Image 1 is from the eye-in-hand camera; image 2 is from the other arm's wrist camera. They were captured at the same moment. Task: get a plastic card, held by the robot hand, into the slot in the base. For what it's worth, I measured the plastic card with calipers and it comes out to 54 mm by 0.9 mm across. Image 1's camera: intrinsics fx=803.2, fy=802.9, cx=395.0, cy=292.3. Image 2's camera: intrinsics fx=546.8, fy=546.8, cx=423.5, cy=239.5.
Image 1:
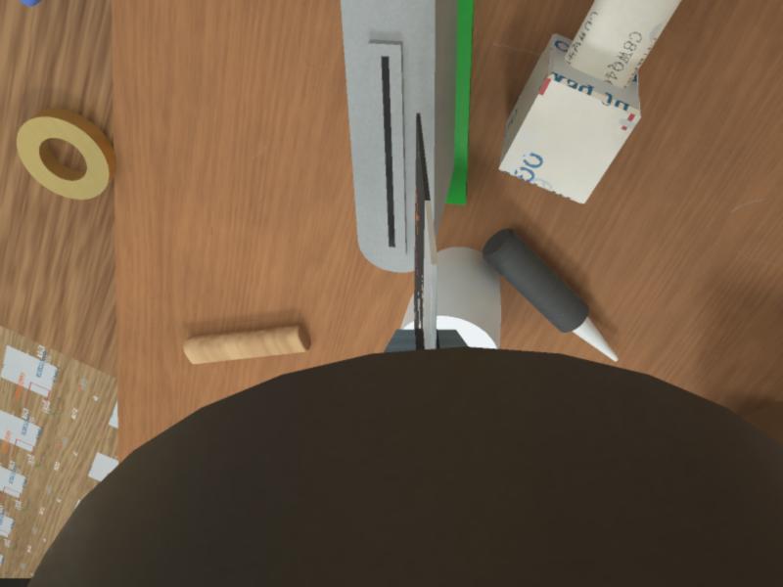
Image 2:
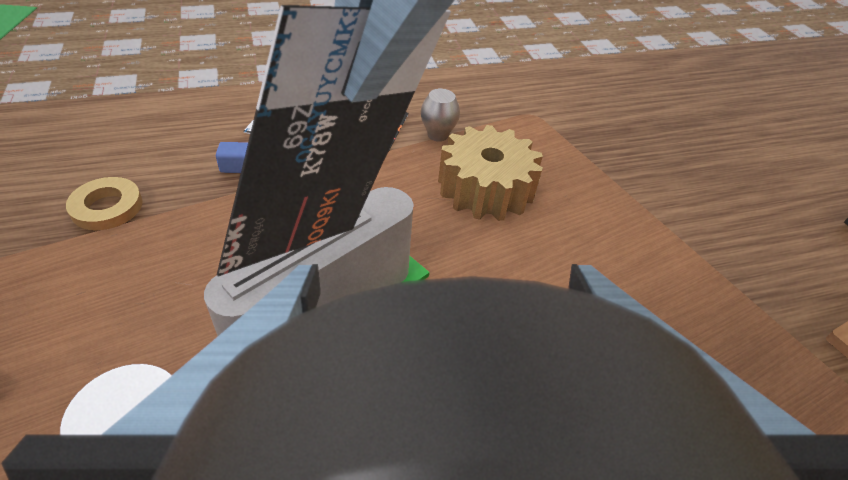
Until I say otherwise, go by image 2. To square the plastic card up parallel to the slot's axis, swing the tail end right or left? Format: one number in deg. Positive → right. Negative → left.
-19

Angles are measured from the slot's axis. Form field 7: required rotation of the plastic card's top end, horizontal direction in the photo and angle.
Left, 19°

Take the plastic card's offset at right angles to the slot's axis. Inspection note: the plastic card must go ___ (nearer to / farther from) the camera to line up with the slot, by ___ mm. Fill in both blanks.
Farther from, 12.4 mm
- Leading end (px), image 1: (416, 223)
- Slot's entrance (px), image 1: (388, 160)
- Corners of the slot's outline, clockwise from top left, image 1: (381, 58), (388, 58), (395, 245), (388, 245)
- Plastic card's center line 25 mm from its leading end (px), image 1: (419, 265)
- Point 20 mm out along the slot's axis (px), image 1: (371, 206)
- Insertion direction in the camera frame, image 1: [0.19, -0.65, 0.73]
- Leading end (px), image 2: (291, 250)
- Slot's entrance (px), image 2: (301, 248)
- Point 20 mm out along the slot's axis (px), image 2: (296, 208)
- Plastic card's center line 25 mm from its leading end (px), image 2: (311, 195)
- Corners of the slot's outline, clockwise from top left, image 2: (234, 283), (357, 214), (360, 217), (237, 287)
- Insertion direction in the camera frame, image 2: [-0.07, 0.69, 0.72]
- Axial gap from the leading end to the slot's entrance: 0.0131 m
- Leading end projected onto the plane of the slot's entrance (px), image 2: (295, 275)
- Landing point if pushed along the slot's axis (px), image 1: (425, 193)

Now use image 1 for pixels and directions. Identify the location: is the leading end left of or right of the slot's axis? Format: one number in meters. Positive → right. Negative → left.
0.0114

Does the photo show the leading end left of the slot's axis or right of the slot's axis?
Right
